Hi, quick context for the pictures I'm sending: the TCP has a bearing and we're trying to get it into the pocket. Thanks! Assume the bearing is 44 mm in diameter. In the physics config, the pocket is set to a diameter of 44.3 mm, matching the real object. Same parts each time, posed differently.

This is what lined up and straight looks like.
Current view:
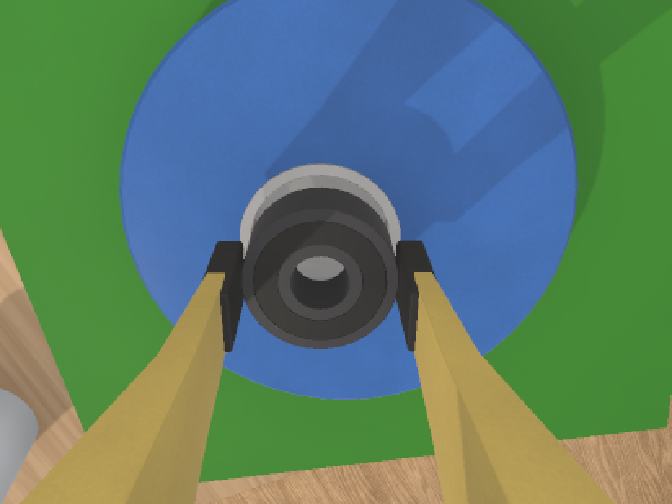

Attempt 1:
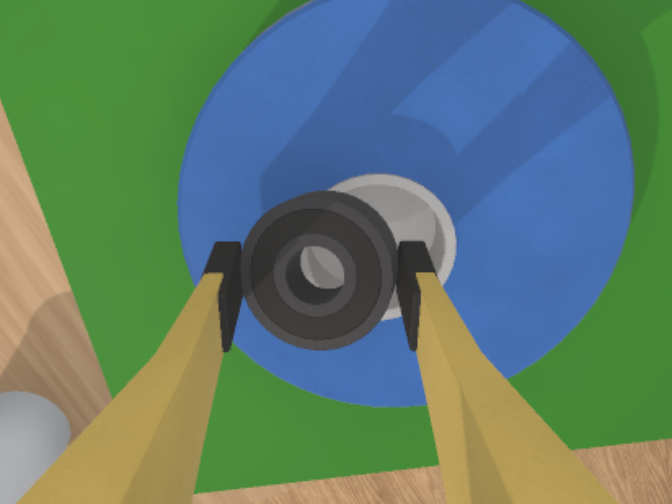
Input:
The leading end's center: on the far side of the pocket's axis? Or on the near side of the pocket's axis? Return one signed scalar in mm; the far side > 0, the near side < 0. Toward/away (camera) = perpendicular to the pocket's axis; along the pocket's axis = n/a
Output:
-2.6

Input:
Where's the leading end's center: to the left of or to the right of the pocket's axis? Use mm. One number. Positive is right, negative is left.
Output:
-15.5

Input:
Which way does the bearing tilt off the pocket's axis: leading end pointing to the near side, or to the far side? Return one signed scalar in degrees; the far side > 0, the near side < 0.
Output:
15
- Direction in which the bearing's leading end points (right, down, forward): [0.18, -0.21, 0.96]
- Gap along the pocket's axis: 9.3 mm

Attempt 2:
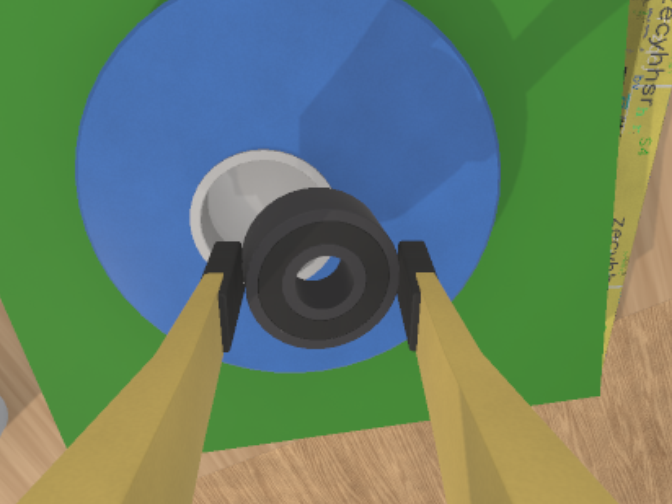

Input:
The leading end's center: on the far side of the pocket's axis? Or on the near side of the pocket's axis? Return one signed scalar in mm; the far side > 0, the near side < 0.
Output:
-1.4

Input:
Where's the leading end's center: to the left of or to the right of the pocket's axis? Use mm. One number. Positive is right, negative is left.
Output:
16.0
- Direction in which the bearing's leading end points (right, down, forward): [-0.20, -0.43, 0.88]
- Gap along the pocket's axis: 27.7 mm

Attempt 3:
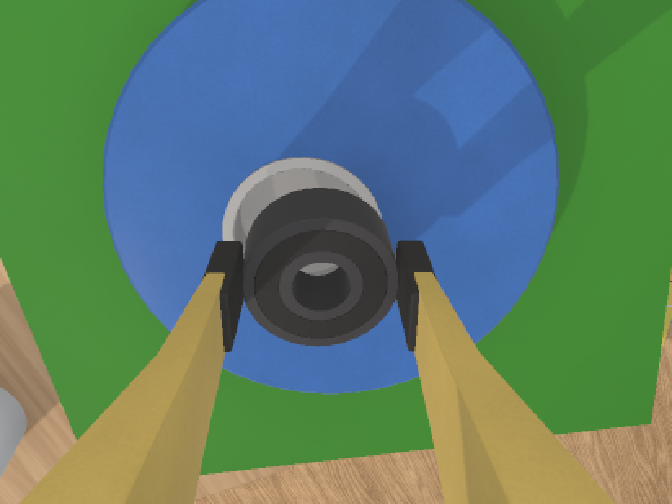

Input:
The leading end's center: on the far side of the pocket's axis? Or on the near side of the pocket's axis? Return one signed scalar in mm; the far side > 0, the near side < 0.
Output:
0.1

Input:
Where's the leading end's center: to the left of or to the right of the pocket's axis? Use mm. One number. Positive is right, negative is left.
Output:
4.9

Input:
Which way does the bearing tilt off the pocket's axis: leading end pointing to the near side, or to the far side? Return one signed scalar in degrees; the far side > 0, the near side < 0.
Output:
-7
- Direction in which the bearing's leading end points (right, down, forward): [-0.07, -0.56, 0.83]
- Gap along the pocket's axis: 11.7 mm

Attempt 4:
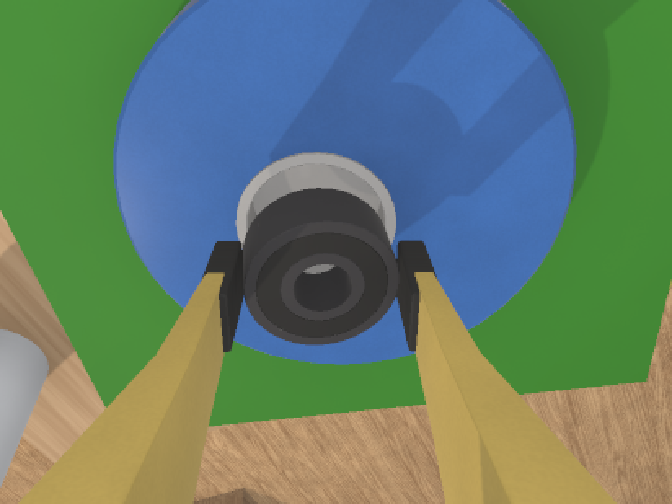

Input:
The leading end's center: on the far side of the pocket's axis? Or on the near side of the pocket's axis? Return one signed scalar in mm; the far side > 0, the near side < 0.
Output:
0.0

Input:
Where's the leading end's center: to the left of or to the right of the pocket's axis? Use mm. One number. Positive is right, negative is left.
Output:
0.0

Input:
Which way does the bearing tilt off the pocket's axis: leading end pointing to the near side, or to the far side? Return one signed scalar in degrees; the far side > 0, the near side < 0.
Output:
0
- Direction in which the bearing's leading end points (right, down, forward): [-0.13, -0.59, 0.79]
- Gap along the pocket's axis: 14.0 mm

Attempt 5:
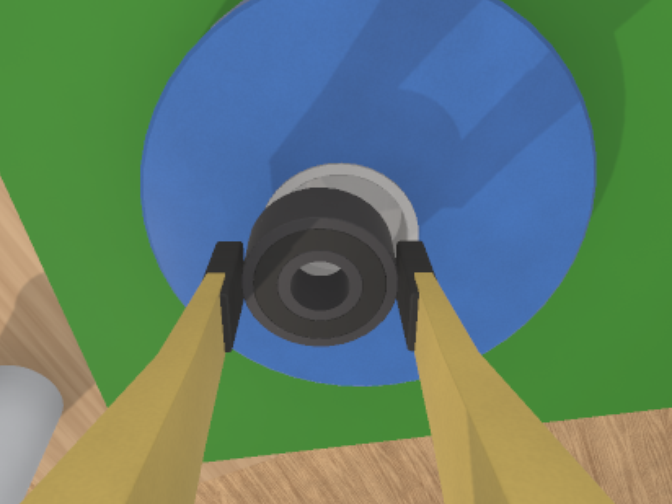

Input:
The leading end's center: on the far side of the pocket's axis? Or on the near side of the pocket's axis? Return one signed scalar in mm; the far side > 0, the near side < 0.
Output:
-2.0

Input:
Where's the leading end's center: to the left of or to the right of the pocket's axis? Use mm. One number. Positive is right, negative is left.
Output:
-5.8

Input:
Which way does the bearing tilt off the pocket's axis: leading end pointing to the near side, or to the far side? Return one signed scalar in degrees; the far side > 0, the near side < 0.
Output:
-2
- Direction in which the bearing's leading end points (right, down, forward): [-0.01, -0.54, 0.84]
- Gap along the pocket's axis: 12.5 mm

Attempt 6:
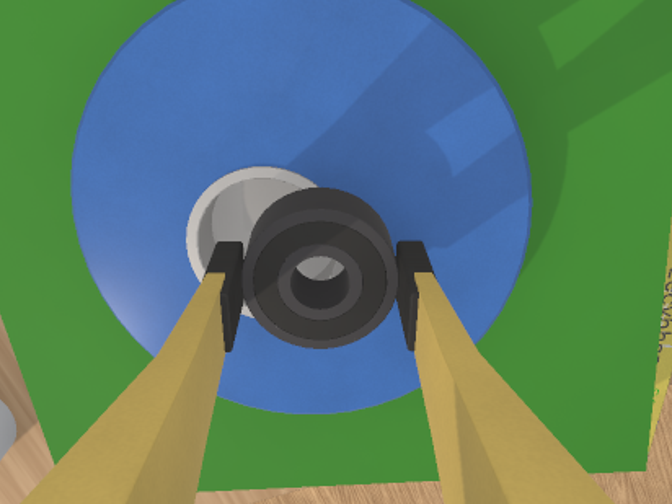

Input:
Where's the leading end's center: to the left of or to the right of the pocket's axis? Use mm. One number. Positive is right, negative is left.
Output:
16.5

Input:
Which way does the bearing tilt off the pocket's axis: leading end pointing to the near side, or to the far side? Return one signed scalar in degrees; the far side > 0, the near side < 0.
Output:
-2
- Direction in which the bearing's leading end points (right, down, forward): [-0.02, -0.44, 0.90]
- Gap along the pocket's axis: 6.1 mm

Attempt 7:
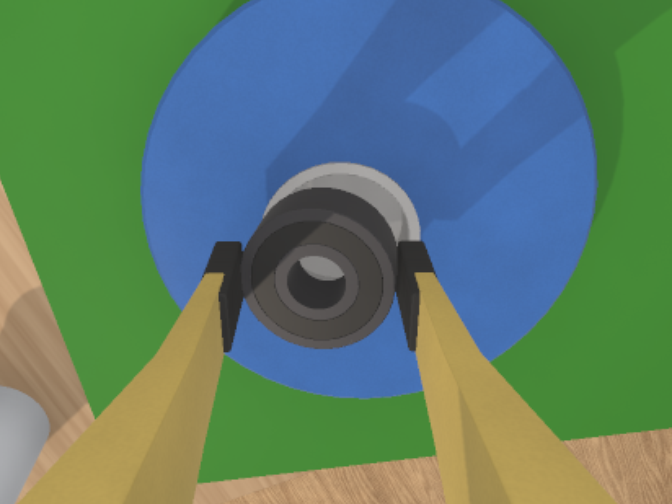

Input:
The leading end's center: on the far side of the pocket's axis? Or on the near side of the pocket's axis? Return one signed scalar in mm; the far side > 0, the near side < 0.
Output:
0.1

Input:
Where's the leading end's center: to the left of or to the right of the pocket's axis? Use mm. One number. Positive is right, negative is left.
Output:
-4.8

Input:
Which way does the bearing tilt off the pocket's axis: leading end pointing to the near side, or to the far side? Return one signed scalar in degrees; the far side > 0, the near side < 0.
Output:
0
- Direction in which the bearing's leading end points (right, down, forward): [0.13, -0.43, 0.89]
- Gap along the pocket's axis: 10.6 mm
